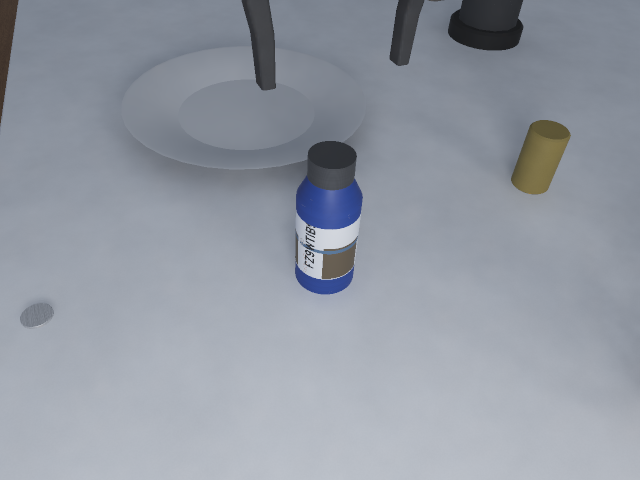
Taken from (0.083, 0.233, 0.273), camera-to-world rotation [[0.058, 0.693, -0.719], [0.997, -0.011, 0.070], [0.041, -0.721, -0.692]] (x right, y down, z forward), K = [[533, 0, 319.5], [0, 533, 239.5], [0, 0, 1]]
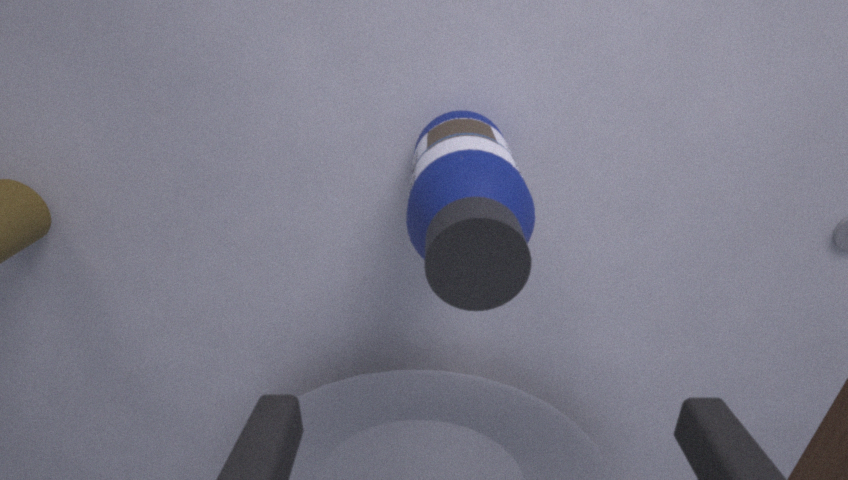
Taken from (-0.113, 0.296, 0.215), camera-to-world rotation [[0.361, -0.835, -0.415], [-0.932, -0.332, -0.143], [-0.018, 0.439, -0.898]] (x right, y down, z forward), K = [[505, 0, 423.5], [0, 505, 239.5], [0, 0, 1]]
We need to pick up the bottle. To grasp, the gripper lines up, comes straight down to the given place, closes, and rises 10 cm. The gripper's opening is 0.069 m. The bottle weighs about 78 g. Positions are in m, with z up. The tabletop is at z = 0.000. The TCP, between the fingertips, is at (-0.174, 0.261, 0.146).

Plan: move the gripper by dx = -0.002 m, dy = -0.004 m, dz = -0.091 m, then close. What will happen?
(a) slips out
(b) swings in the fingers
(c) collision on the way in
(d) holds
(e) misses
d

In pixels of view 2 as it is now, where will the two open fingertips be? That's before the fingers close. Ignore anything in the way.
(371, 227) and (569, 227)
